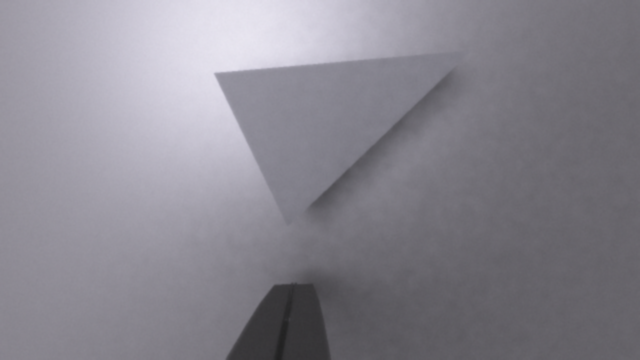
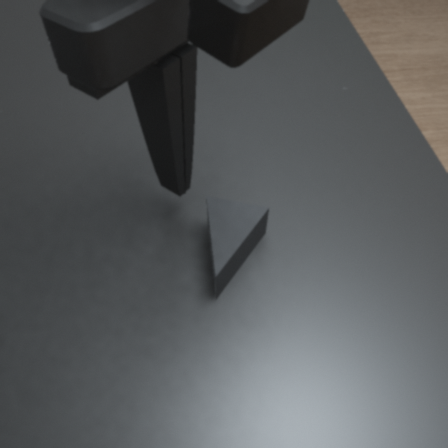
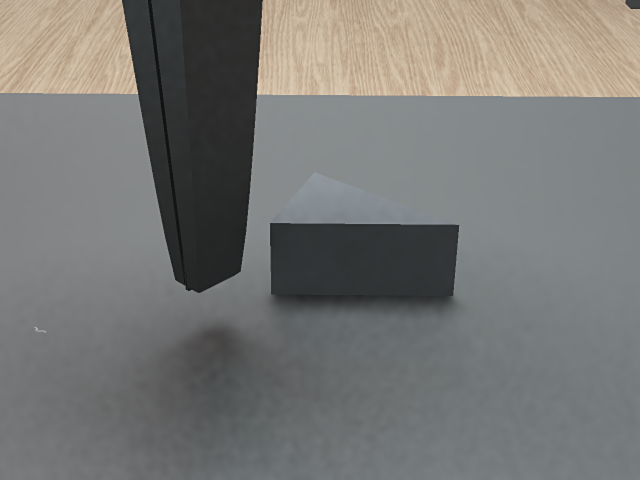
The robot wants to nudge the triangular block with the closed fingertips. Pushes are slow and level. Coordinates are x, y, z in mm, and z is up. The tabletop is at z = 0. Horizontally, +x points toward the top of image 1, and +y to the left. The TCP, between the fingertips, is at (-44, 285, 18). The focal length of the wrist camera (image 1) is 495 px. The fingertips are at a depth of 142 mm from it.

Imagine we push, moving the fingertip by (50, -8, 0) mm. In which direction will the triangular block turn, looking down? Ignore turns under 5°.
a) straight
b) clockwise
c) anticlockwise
b

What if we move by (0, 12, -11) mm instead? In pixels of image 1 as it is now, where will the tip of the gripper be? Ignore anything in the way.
(258, 296)
